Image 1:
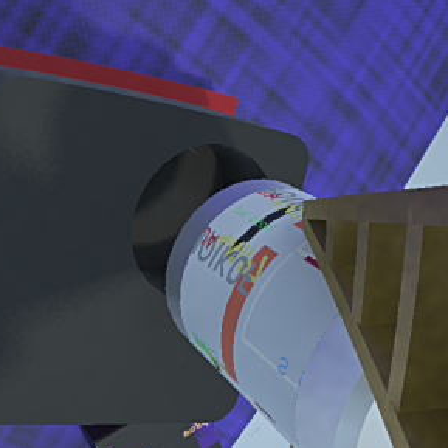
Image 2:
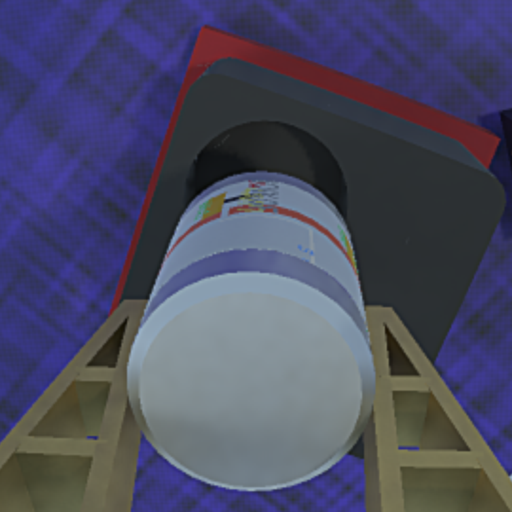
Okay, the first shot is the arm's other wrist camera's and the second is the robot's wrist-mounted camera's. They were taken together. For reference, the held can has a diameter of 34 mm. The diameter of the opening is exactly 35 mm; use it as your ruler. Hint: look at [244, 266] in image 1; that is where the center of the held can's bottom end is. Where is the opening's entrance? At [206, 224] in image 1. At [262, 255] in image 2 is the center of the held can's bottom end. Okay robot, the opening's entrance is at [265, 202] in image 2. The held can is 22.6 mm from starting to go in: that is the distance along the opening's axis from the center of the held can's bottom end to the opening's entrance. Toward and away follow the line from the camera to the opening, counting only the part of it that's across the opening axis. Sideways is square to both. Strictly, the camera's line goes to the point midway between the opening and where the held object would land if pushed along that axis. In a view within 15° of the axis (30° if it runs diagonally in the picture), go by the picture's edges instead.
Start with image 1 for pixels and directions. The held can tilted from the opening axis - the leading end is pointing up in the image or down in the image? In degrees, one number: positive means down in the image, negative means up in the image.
-2
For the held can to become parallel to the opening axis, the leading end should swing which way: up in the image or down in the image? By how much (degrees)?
down, 2°
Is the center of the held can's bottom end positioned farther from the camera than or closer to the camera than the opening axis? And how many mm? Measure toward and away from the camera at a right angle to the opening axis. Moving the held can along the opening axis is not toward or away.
closer, 3.7 mm
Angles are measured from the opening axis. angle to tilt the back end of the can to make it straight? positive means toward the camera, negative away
-2°
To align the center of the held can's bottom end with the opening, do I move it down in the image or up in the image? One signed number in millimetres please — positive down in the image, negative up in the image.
-3.1
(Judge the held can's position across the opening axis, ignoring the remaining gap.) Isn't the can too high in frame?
No
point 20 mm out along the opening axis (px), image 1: [258, 255]
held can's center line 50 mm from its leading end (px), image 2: [251, 382]
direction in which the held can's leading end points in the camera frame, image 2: [0.04, -0.45, 0.89]
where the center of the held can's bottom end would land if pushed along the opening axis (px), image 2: [265, 223]
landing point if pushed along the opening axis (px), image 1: [186, 229]
